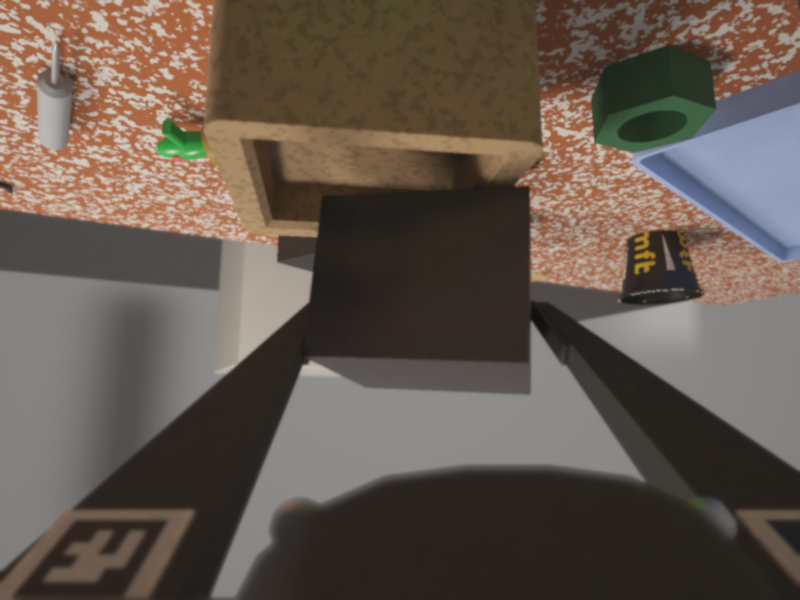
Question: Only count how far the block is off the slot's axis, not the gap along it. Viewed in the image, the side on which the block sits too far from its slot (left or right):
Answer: Right

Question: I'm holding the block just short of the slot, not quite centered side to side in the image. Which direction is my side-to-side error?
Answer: Rightward.

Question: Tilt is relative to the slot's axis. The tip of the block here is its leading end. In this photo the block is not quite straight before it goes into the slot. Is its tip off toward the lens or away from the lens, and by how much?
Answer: Away from the lens, 5°

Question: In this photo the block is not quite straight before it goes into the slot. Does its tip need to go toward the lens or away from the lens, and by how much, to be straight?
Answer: Toward the lens, 5°

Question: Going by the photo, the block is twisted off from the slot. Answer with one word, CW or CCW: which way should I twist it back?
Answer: CW

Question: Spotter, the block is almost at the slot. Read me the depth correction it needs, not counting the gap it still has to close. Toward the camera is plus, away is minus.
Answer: +17.4 mm

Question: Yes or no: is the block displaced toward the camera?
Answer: No

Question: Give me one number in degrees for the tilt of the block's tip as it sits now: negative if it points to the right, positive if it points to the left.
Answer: -4°

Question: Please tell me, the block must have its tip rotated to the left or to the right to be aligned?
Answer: To the left.

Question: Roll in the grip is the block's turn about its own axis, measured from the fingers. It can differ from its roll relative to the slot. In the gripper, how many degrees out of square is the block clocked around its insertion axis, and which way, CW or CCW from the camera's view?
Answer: 13° CCW

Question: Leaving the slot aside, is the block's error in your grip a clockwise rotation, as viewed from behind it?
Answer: No
